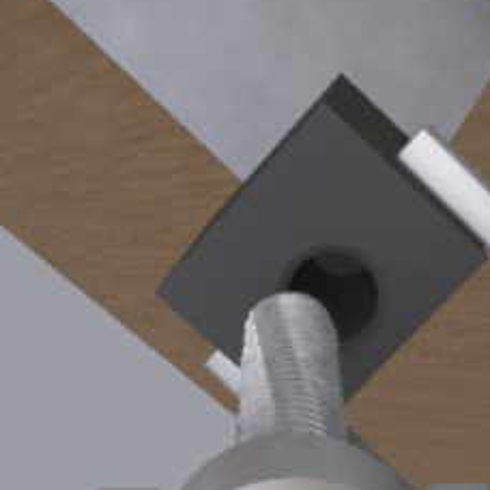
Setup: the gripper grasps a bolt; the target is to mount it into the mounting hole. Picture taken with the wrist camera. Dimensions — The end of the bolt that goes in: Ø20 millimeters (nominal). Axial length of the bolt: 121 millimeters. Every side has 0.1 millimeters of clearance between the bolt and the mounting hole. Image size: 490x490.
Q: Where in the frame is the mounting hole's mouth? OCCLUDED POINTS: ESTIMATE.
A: (332, 299)

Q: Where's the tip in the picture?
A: (290, 333)

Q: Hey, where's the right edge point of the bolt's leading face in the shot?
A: (331, 332)

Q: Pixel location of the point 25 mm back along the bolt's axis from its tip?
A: (290, 371)

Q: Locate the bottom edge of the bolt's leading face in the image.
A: (290, 372)

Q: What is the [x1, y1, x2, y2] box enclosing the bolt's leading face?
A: [248, 293, 331, 372]

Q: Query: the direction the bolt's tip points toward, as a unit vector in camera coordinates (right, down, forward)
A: [-0.02, -0.38, 0.92]

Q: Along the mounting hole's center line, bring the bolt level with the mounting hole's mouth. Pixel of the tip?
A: (291, 329)

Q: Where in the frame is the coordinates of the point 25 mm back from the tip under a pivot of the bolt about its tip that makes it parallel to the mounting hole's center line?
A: (280, 364)

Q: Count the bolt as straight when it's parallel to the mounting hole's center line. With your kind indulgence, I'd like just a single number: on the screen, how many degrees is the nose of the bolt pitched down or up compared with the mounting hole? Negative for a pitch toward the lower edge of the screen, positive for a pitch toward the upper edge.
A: +3°

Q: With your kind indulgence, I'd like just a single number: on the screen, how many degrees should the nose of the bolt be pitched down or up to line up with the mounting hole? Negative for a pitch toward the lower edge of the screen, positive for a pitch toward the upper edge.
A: -3°

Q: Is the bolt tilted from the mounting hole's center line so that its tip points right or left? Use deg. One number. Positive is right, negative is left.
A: -4

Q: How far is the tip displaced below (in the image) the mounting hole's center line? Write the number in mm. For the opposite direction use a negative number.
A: 6.9

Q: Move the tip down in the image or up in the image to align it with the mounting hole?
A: up
